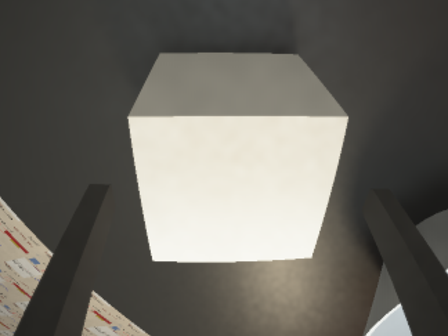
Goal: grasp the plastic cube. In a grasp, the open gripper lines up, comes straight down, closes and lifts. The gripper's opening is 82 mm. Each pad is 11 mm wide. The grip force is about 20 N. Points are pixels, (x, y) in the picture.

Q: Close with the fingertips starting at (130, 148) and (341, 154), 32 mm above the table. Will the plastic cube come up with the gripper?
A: Yes
